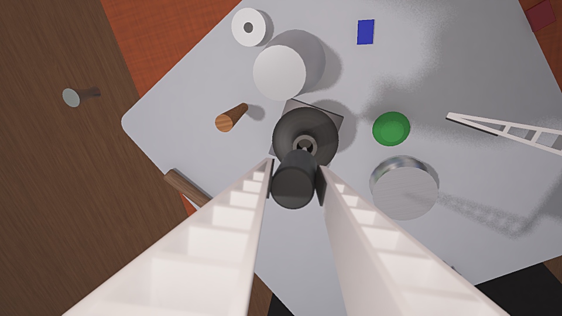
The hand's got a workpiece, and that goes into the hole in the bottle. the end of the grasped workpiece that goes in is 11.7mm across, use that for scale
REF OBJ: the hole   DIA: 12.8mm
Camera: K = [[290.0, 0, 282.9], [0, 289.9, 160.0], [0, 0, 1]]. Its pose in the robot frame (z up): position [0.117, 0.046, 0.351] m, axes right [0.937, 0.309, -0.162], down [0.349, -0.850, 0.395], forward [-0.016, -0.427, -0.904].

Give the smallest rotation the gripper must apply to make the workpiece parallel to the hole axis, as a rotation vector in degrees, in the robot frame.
[-5, 1, 0]
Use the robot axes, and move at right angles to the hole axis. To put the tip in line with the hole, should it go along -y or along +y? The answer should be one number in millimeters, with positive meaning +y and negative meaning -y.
-0.9
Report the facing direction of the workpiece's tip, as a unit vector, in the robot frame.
[0.03, -0.17, -0.98]
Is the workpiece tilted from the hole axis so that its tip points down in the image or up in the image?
up
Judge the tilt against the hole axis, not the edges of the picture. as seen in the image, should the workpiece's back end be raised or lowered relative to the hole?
it should be raised.
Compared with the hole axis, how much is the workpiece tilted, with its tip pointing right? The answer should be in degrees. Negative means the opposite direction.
3.2
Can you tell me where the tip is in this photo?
(304, 148)
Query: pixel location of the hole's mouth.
(304, 147)
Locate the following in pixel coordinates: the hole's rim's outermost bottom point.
(304, 155)
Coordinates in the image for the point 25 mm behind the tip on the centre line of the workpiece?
(302, 156)
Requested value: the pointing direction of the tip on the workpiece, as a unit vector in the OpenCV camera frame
[0.13, -0.23, 0.96]
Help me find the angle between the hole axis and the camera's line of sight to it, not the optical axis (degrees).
6.4
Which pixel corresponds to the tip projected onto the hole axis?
(304, 150)
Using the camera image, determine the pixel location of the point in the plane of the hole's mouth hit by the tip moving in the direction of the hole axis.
(304, 146)
